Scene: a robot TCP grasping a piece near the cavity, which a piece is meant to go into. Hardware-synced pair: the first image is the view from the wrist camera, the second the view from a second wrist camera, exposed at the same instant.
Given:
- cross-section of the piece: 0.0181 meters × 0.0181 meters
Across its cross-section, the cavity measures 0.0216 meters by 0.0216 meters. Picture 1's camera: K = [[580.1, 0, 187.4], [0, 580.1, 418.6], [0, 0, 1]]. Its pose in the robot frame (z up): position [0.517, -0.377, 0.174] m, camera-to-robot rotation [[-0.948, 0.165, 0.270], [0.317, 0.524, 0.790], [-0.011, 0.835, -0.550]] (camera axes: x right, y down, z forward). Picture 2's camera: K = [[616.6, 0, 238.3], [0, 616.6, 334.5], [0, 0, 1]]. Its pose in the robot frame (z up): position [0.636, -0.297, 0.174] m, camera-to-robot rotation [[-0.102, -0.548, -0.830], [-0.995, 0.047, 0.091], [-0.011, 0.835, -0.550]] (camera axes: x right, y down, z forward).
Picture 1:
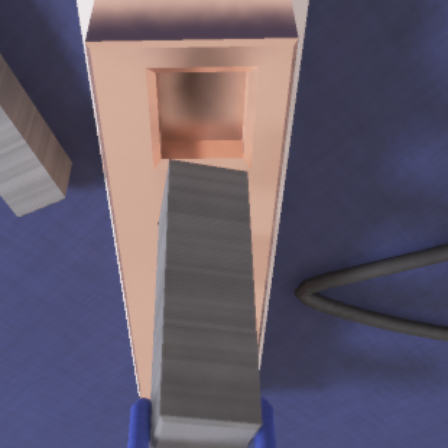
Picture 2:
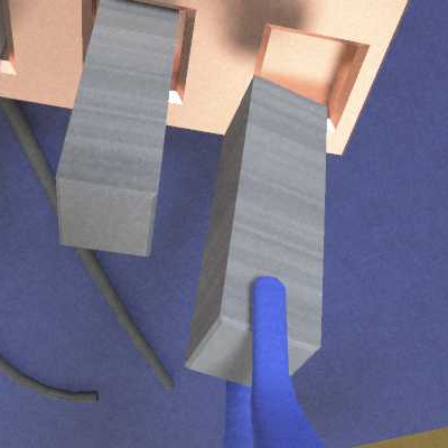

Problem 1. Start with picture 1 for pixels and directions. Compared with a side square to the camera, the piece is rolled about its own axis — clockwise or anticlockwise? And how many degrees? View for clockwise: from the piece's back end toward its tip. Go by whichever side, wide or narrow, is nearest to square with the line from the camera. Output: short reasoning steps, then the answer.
Across its tip, its midline runs from [167, 189] to [234, 199]
Square to the camera, that would run from [167, 195] to [235, 194]
So it's rolled about 11° clockwise
So: clockwise, 11°
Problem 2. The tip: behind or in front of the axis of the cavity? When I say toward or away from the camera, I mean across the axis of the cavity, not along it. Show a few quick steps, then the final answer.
Picture 1: tip at [201, 194], cavity at [202, 122]
Picture 2: tip at [274, 119], cavity at [303, 81]
Let g be the gap along the axis, d the offset away from picture 1's camera, and s the offset to the right in picture 1
s ≈ -0.3 mm
In picture 1 it looks 15.4 mm out along the axis: 0.49 g + 0.87 d = 15.4
In picture 2 it looks 7.3 mm out along the axis: 0.57 g - 0.28 d + 0.77 s = 7.3
Solving: g = 17.2 mm, d = 8.0 mm
So: behind
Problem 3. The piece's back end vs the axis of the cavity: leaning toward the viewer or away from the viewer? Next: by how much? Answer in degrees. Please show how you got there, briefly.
If it were straight, the piece would be seen about 36° from end-on
It's seen about 41° from end-on
Its back end leans 41 - 36 = 5° away from the viewer, so its tip points toward the viewer
So: away, 5°
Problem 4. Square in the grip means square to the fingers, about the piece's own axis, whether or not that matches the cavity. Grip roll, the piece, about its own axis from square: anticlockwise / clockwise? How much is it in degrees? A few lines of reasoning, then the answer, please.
Across its tip, its midline runs from [167, 189] to [234, 199]
Square in the fingers, that would run from [167, 195] to [235, 194]
So it's rolled about 11° clockwise
So: clockwise, 11°
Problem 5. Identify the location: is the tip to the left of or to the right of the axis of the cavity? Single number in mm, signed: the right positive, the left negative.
-0.3
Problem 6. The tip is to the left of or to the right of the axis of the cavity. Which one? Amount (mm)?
left, 0.3 mm
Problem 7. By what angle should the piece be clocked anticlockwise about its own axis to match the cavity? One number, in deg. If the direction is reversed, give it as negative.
+11
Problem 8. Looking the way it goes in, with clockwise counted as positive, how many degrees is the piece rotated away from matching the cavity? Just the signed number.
+11
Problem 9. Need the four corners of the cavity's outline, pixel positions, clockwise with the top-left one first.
[155, 77], [249, 75], [243, 162], [160, 163]
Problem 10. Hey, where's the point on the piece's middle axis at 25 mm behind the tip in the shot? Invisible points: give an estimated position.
[201, 274]
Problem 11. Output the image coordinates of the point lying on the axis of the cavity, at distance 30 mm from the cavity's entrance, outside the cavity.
[202, 199]
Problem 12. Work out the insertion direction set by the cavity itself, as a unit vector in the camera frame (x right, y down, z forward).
[0.01, -0.84, 0.55]
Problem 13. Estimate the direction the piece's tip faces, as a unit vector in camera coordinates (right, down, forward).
[0.01, -0.88, 0.47]
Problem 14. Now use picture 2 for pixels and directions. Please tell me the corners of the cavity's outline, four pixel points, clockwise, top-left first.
[272, 33], [359, 50], [330, 124], [252, 110]
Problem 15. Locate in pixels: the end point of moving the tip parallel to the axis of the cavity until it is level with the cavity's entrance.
[272, 75]
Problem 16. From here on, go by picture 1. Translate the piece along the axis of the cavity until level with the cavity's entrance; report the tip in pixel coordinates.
[201, 153]
